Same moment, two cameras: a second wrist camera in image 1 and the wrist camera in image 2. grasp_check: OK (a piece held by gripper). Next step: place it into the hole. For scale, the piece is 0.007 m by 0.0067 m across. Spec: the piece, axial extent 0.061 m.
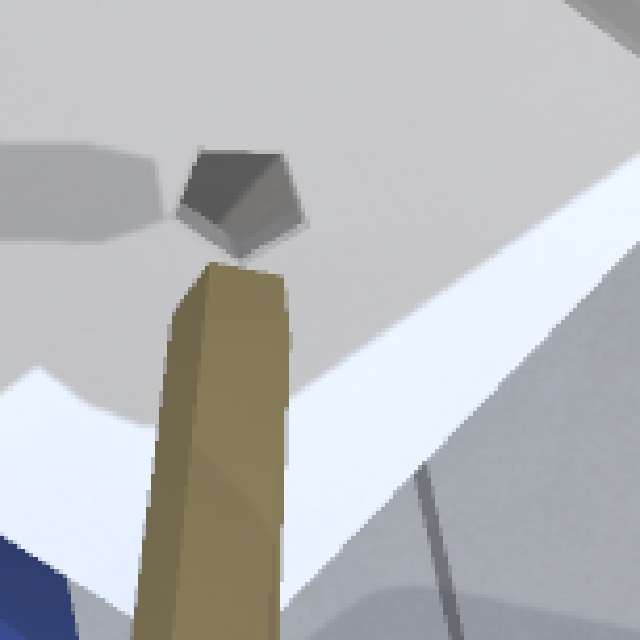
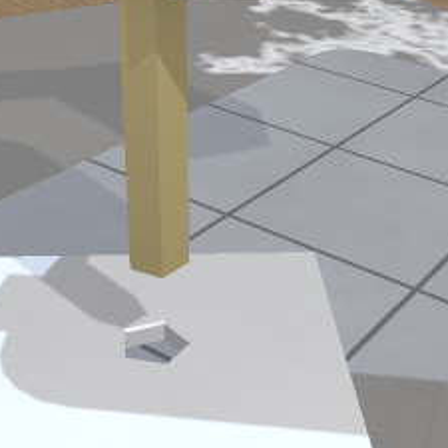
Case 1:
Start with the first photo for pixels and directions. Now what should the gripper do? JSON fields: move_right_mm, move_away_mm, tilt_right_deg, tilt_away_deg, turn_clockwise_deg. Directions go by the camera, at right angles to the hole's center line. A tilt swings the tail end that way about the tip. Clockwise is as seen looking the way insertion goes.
{"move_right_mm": -0.7, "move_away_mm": -0.2, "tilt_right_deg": -2, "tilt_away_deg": -5, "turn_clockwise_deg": -12}

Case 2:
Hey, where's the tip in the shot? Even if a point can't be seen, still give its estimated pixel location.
[235, 308]

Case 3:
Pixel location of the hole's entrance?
[238, 204]

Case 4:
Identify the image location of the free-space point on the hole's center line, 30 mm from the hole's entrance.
[195, 502]

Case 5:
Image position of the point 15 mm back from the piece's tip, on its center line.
[221, 488]

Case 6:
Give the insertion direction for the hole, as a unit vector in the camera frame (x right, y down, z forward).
[0.02, -0.35, 0.94]

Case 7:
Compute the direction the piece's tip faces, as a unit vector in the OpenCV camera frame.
[0.00, -0.43, 0.90]

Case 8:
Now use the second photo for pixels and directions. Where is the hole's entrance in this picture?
[154, 341]

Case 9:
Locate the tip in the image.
[159, 261]

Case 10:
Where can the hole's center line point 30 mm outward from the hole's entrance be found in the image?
[161, 119]

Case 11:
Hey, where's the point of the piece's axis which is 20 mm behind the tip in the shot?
[154, 112]

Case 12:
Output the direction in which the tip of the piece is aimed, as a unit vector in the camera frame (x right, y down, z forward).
[-0.05, 0.91, 0.41]

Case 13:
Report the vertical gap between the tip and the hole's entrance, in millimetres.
11.9

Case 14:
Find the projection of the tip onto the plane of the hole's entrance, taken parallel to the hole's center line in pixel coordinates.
[156, 345]

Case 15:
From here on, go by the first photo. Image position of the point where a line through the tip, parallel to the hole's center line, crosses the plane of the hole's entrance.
[249, 207]
